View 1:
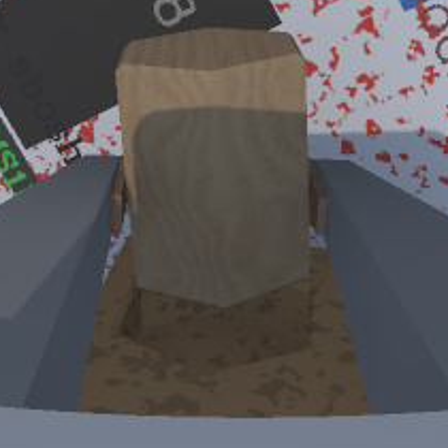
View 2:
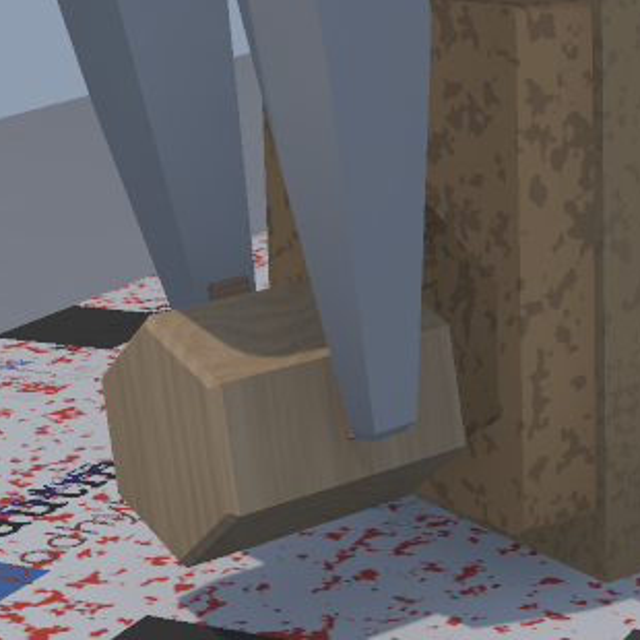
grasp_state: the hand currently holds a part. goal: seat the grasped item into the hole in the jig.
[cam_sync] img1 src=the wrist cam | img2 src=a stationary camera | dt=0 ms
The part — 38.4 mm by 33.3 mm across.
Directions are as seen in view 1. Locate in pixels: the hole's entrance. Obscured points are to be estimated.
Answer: (217, 309)
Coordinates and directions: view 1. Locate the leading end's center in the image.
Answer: (222, 264)
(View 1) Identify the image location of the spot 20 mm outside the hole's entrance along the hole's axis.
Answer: (220, 220)
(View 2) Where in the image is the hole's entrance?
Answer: (427, 329)
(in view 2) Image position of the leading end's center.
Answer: (397, 379)
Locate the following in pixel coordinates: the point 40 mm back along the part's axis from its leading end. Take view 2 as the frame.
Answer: (191, 435)
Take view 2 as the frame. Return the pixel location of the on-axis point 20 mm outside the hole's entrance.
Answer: (325, 350)
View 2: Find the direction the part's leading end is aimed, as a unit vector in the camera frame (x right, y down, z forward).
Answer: [0.76, -0.14, 0.63]
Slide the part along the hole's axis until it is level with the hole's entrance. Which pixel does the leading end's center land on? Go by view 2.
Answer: (429, 372)
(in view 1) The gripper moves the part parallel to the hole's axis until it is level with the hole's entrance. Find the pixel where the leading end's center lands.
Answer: (221, 290)
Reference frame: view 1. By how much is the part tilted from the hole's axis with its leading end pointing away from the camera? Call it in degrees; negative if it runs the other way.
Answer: -2
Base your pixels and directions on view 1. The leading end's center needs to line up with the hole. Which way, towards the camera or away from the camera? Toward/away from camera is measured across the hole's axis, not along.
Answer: towards
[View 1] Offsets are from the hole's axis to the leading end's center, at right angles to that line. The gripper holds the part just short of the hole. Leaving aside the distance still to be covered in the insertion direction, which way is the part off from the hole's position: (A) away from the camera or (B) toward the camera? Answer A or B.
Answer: A
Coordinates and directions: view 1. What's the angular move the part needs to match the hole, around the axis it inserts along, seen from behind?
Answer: 9 degrees clockwise
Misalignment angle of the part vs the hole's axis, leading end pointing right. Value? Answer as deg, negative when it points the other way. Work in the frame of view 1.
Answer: 4
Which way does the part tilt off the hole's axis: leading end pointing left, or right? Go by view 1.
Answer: right
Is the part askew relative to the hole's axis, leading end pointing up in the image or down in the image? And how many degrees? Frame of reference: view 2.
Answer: up, 2°
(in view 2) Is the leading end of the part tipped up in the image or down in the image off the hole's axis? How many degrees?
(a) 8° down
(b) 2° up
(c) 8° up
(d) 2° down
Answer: b
